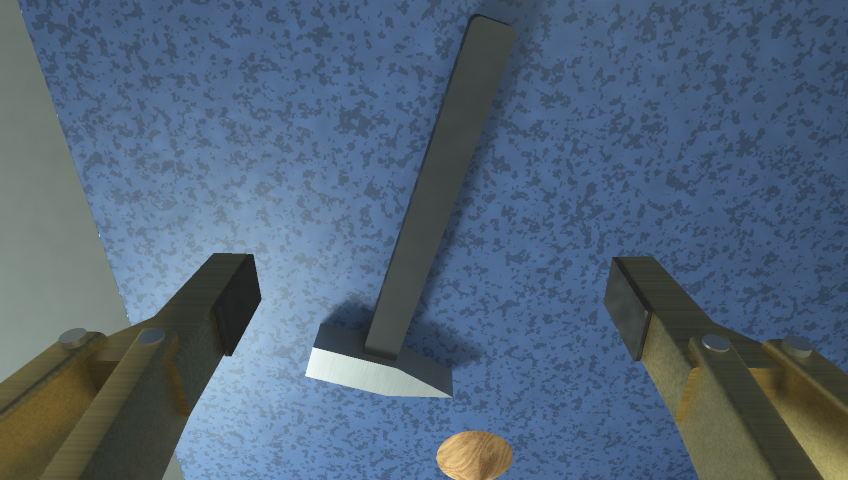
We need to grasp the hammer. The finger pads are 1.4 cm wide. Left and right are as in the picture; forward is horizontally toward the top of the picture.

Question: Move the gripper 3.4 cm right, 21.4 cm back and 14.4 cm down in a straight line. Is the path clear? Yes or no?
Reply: Yes
